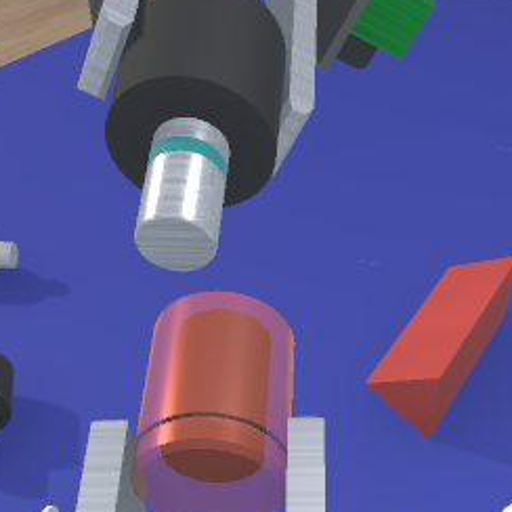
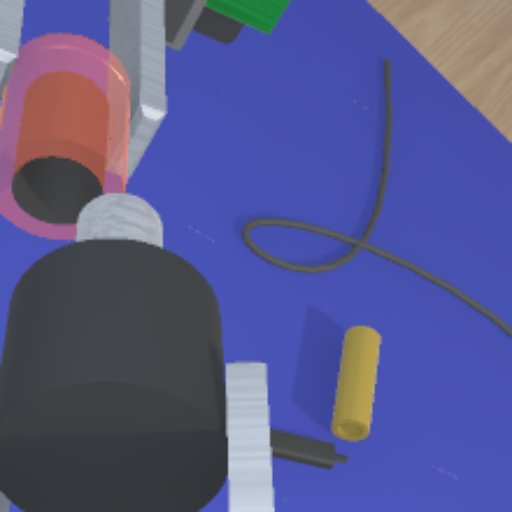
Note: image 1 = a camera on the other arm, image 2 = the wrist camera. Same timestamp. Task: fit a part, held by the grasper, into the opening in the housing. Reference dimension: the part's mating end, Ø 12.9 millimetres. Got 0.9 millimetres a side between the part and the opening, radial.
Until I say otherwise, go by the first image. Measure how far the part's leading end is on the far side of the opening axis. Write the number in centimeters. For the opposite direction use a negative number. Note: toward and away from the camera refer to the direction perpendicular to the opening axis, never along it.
-0.69
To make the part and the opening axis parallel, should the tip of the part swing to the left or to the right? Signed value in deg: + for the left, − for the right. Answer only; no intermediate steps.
-0.4
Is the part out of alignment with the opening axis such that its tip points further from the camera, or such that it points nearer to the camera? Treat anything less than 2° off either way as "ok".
further
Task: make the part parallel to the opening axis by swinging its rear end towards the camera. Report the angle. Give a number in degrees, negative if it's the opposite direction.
-7.5
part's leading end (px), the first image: (175, 245)
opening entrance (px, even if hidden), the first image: (224, 342)
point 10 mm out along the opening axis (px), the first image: (229, 297)
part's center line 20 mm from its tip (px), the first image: (190, 155)
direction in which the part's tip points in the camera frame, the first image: [-0.04, 0.87, -0.48]
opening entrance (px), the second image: (57, 192)
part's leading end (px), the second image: (120, 226)
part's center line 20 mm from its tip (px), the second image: (116, 314)
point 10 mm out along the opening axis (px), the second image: (52, 235)
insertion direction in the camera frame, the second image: [-0.04, -0.82, 0.57]
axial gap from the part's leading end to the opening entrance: 1.24 cm
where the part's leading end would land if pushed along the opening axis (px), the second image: (123, 171)
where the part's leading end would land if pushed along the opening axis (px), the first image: (166, 301)
